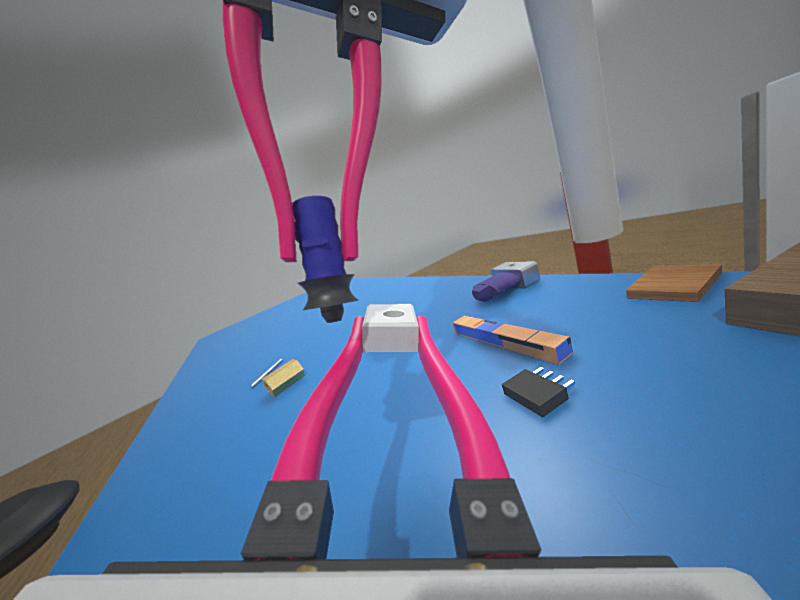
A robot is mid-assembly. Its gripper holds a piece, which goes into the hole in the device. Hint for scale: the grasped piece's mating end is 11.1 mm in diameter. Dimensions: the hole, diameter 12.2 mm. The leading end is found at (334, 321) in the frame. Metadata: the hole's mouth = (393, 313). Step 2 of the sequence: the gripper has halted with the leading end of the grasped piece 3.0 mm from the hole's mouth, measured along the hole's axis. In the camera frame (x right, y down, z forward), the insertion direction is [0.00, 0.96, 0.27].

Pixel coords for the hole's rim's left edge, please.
(382, 314)

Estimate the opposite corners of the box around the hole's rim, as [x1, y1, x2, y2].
[382, 310, 404, 317]

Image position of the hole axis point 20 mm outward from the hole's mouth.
(393, 278)

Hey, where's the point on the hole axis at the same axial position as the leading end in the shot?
(393, 308)

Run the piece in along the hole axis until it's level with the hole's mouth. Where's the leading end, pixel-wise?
(334, 327)

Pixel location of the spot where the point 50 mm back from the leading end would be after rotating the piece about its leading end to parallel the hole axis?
(327, 214)

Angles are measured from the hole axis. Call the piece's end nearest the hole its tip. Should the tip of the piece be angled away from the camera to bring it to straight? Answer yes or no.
yes

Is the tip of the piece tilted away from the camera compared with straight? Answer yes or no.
no

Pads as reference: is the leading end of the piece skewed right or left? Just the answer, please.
Right

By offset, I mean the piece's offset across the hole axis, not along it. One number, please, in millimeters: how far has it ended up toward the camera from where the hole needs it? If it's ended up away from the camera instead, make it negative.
+17.8 mm

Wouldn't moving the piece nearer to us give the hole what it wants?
No

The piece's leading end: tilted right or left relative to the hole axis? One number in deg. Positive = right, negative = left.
+8.3

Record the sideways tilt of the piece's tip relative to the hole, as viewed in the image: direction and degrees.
Right, 8.3°

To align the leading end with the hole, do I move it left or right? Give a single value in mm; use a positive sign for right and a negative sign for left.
+31.0
